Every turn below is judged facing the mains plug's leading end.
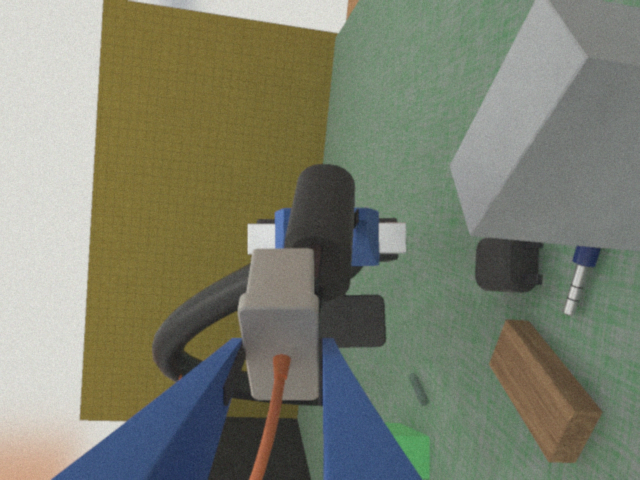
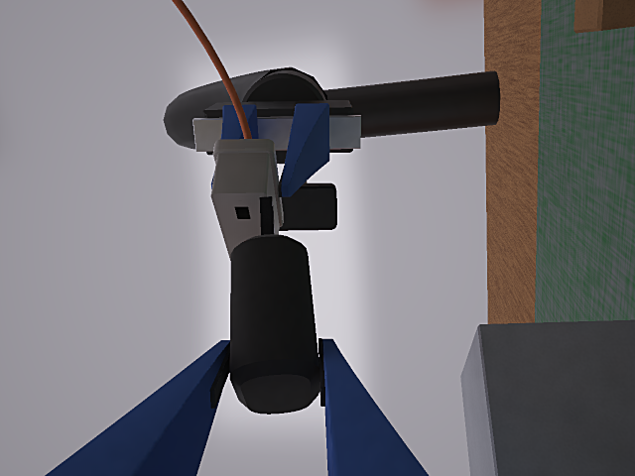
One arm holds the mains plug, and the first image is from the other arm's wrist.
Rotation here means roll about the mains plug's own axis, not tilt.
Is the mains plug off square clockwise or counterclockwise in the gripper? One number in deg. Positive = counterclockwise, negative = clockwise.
0
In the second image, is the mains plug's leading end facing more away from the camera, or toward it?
Away
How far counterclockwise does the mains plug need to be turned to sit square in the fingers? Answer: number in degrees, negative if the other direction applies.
0
